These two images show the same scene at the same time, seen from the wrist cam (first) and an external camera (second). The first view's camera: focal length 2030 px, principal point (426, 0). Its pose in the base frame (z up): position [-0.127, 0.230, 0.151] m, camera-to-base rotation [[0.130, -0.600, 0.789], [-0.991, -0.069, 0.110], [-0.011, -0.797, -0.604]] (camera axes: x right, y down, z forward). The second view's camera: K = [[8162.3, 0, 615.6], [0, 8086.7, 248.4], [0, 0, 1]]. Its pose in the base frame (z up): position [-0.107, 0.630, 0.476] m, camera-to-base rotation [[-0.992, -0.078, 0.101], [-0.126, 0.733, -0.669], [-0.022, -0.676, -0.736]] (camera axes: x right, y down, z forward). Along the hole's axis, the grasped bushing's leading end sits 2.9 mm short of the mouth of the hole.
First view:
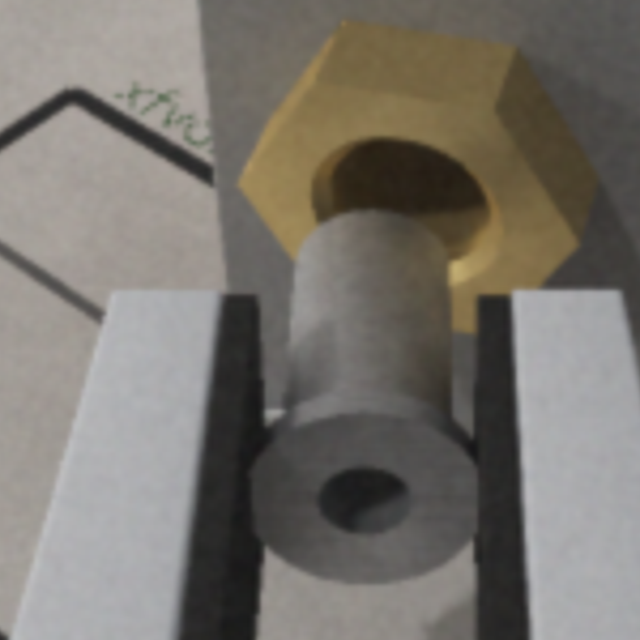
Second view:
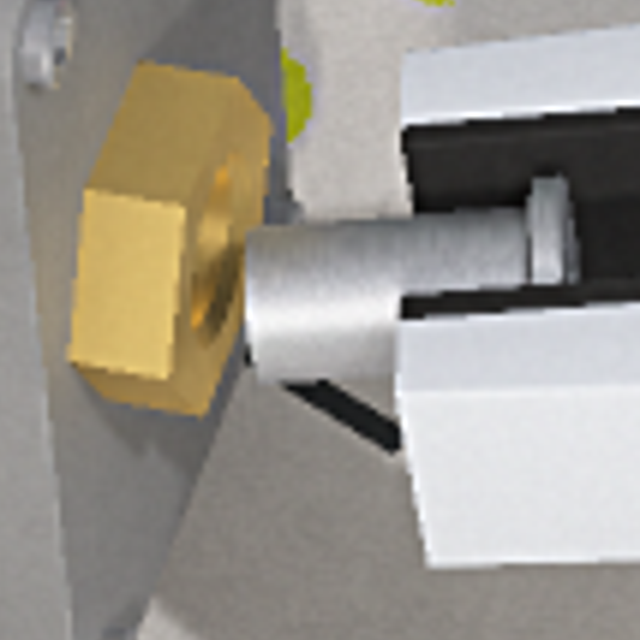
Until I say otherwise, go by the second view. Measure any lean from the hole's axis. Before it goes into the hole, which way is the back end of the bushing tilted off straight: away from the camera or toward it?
The back end is tilted 6.1° away from the camera.
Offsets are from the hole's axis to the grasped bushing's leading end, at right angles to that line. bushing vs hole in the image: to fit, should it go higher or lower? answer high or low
high
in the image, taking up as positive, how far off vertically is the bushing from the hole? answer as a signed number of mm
-4 mm
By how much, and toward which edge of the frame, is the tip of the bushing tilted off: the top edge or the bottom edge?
14.6° toward the bottom edge
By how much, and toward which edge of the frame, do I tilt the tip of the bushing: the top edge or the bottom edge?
14.6° toward the top edge
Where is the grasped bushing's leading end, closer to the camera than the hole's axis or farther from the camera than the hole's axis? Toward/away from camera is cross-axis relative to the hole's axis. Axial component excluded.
farther
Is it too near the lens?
No
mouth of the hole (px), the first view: (405, 213)
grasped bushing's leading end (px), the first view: (373, 271)
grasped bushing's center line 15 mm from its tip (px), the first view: (368, 417)
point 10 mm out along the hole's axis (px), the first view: (366, 310)
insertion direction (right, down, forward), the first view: [0.26, -0.59, 0.77]
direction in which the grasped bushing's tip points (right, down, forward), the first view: [0.00, -0.53, 0.85]
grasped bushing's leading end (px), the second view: (255, 306)
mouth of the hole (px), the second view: (220, 248)
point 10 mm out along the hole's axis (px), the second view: (356, 273)
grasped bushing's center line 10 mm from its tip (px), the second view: (395, 295)
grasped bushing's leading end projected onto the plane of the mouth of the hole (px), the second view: (216, 299)
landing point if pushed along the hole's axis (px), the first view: (383, 244)
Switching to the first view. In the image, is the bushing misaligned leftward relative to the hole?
Yes
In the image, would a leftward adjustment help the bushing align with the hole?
No
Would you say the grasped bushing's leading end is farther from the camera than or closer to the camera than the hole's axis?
farther
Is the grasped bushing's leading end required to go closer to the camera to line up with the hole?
yes
